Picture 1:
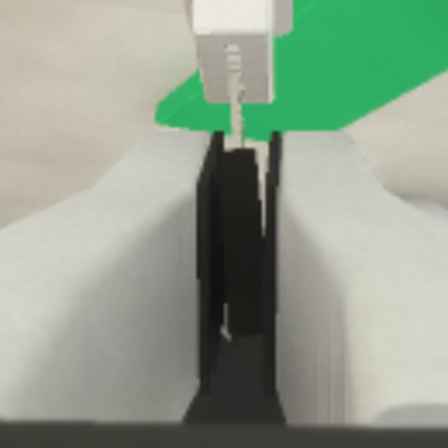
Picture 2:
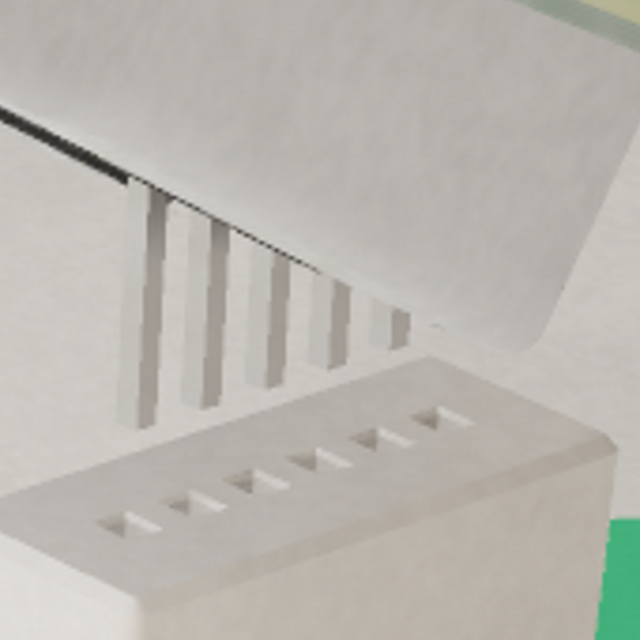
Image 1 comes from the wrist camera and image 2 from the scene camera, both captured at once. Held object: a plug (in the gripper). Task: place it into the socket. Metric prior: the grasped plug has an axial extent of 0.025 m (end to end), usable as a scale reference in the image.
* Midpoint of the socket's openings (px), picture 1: (235, 71)
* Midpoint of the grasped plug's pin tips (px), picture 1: (235, 98)
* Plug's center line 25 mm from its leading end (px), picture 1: (251, 346)
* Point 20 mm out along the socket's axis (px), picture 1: (231, 266)
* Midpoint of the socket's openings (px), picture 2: (287, 472)
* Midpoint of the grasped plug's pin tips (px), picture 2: (295, 373)
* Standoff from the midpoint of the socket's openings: 3 mm
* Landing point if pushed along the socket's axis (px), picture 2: (284, 470)
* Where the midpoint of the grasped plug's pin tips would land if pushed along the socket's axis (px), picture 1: (236, 71)
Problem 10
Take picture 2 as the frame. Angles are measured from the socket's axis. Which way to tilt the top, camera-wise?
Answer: Toward the camera.
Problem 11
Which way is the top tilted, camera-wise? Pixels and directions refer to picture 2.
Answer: Away from the camera.
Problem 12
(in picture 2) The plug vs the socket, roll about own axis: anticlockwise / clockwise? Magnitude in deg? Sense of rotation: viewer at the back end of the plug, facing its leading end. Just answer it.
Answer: 0°
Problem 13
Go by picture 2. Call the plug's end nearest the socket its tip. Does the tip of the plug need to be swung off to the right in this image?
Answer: No.
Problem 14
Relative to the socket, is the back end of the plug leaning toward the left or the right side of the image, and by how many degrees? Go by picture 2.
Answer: Toward the left side, 3 degrees
